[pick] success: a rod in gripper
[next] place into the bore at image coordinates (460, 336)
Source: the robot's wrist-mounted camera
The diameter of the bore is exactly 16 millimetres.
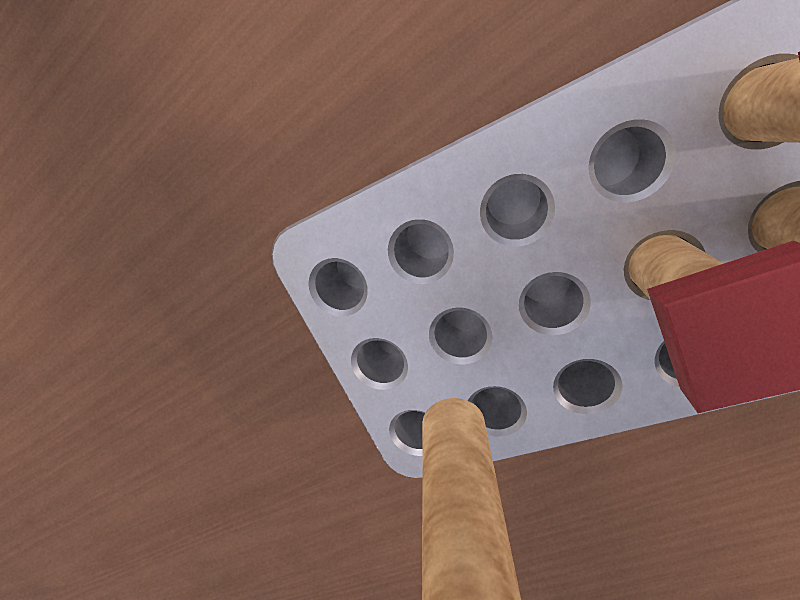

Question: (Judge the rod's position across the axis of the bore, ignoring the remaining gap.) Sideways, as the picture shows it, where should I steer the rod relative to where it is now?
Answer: Further left
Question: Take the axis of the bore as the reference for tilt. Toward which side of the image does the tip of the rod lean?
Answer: Left
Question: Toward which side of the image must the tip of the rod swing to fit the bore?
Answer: Right
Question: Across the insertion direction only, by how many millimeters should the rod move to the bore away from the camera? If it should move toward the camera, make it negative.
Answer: -10.3 mm
